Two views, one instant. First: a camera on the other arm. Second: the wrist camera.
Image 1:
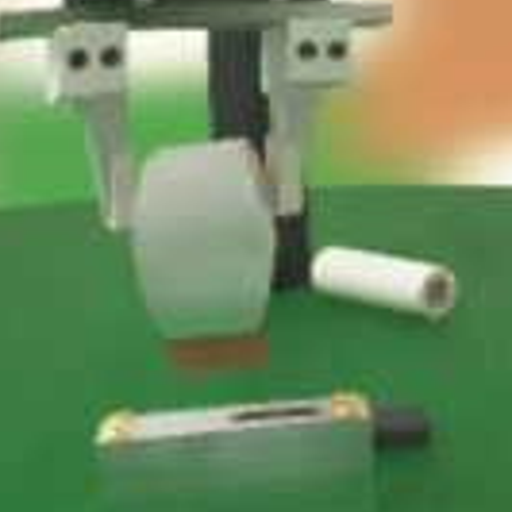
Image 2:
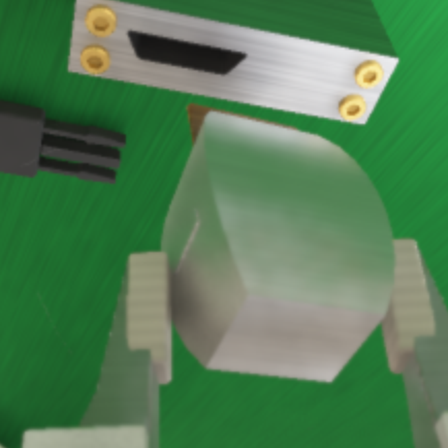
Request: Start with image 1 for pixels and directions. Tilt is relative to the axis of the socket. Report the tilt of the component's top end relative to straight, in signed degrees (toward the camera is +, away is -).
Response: +3°

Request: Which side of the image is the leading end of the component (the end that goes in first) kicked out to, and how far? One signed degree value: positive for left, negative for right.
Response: -2°

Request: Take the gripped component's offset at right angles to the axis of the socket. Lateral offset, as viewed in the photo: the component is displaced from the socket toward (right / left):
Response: Left

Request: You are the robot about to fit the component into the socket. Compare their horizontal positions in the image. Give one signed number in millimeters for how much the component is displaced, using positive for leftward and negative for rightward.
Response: +13 mm

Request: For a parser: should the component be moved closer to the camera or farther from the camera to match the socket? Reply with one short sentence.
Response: It should be moved closer to the camera.

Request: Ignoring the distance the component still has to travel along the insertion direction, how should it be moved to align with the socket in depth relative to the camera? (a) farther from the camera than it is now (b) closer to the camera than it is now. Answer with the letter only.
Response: b

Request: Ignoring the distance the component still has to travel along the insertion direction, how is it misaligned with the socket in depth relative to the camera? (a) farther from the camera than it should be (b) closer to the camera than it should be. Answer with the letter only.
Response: a

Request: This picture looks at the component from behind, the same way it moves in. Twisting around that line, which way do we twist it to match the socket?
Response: Counterclockwise.

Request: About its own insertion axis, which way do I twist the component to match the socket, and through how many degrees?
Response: Counterclockwise, through 5 degrees.
